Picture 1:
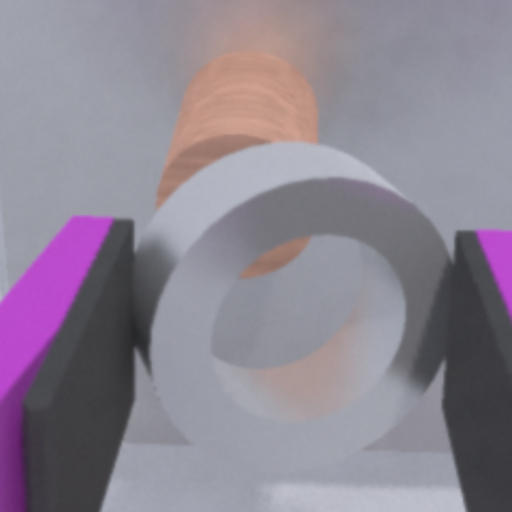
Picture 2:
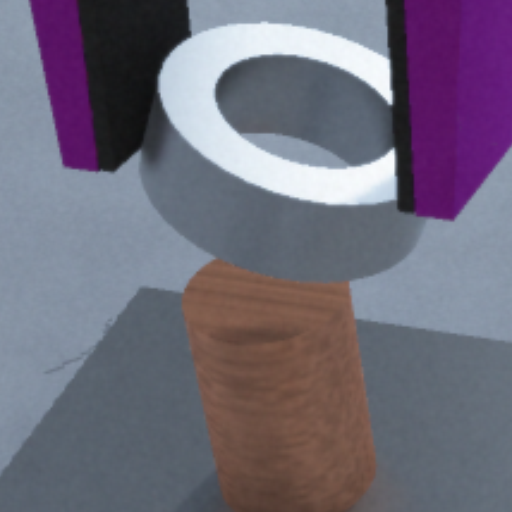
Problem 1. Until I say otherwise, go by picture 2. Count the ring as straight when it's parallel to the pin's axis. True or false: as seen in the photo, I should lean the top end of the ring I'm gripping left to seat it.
True

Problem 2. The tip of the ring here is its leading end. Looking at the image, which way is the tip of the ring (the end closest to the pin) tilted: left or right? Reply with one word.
left

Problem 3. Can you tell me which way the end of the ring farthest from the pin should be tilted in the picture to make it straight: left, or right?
Left

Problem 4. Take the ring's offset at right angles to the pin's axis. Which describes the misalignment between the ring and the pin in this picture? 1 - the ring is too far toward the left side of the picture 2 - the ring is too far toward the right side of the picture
2

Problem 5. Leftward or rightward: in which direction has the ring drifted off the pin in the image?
Rightward

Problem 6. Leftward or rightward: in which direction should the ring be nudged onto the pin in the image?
Leftward

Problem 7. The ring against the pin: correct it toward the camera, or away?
away

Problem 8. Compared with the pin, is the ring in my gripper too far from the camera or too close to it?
It's too close to the camera.
